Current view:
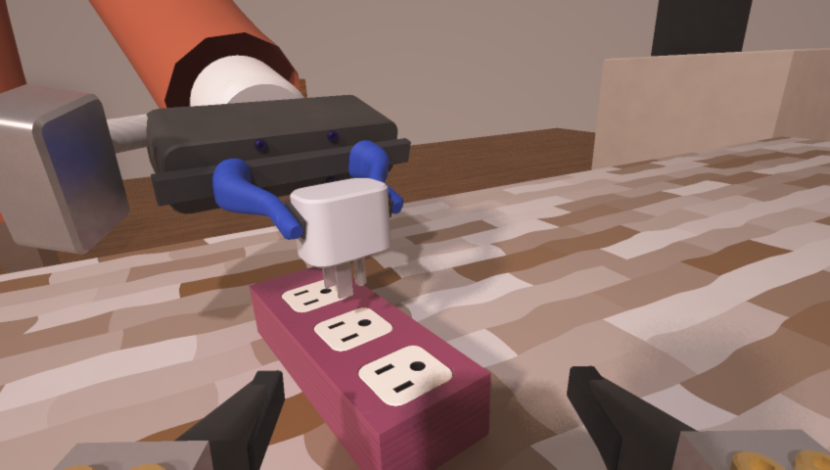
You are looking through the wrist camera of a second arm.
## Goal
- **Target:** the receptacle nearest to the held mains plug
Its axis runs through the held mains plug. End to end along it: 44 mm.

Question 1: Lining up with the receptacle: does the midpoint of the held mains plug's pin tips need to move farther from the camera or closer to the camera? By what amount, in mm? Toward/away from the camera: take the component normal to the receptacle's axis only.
0.0 mm
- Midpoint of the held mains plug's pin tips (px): (349, 287)
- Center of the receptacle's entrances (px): (353, 327)
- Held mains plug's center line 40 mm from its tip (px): (340, 198)
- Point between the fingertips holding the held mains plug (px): (350, 219)
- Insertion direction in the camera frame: [0.04, 0.93, 0.36]
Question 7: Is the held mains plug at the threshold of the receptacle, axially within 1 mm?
No
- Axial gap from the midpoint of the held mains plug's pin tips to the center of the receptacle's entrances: 19.7 mm
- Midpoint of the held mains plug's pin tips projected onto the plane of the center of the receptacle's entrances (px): (353, 327)
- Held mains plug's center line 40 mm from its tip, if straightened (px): (340, 198)
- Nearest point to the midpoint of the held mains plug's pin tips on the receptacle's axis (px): (349, 287)
